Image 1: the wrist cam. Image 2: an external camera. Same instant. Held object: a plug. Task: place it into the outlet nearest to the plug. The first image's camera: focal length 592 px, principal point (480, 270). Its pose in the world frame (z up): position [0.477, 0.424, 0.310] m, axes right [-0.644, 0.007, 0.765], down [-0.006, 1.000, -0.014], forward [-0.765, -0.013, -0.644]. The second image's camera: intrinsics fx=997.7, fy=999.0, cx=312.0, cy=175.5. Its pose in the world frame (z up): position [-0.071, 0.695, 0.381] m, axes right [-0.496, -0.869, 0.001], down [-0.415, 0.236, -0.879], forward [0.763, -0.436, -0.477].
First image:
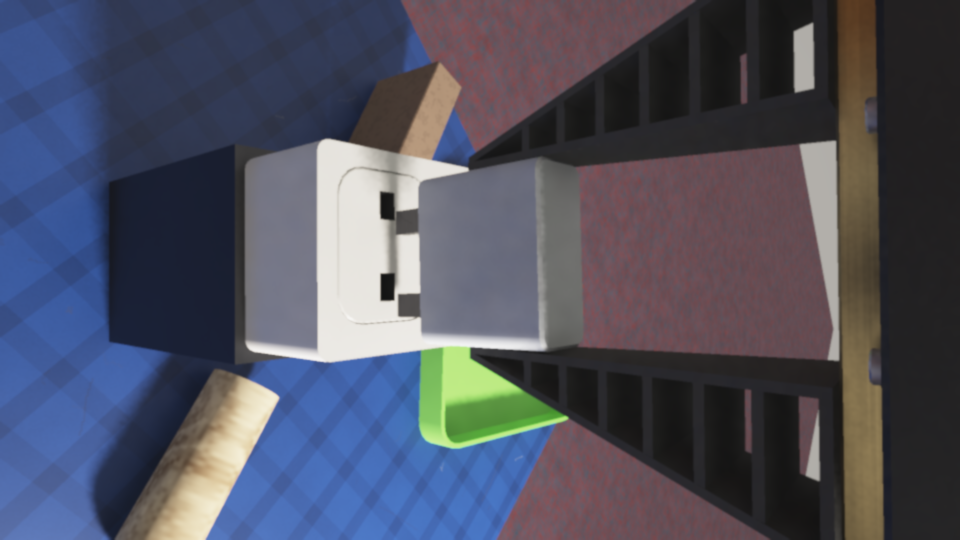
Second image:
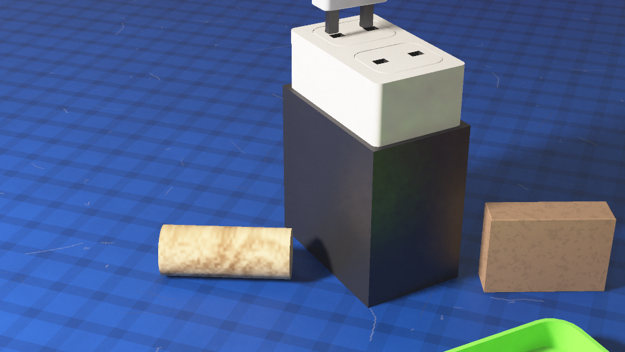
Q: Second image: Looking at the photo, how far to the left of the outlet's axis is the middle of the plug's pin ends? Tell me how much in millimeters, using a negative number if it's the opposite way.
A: 2.9
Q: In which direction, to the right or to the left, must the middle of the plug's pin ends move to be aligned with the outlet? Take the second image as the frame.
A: Right
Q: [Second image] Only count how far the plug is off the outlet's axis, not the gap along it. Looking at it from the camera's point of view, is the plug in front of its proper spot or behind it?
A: front
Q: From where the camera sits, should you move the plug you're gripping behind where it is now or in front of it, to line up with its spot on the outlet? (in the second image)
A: Behind
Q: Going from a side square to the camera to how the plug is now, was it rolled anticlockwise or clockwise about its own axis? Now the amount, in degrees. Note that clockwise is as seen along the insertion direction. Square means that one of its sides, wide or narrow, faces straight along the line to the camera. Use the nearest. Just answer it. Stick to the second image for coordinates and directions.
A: Anticlockwise, 32 deg
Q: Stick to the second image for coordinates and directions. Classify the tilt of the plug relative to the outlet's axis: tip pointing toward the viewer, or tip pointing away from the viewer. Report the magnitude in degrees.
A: Toward, 1 deg
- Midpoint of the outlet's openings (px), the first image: (387, 246)
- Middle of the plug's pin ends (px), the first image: (401, 264)
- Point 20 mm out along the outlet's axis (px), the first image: (440, 243)
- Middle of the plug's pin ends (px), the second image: (349, 29)
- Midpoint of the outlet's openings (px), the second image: (354, 32)
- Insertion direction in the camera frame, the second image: [0.00, 0.88, 0.48]
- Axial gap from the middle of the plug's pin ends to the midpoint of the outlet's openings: 2.9 mm
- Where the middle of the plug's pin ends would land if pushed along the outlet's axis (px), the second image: (349, 34)
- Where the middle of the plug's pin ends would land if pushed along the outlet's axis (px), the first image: (393, 264)
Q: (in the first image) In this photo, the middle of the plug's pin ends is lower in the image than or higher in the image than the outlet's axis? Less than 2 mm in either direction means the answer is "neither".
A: Lower
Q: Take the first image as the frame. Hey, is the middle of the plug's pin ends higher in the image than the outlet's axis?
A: No
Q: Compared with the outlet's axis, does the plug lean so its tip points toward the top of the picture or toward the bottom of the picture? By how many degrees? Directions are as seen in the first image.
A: Down, 1 deg
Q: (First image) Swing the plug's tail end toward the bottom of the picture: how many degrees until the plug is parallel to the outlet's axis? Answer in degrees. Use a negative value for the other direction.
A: 1
